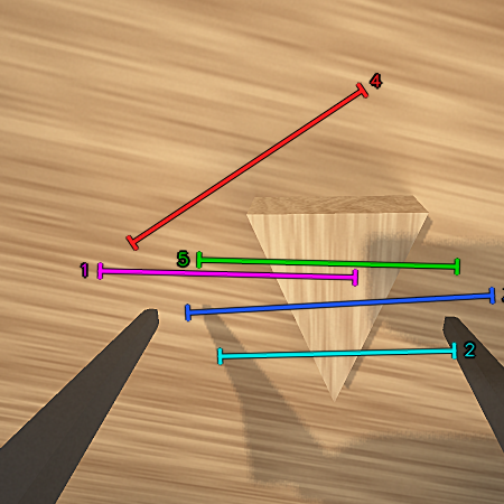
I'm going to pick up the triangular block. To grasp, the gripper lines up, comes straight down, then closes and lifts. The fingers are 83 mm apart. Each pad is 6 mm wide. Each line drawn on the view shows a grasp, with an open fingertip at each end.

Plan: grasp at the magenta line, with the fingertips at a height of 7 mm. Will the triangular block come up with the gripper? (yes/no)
no
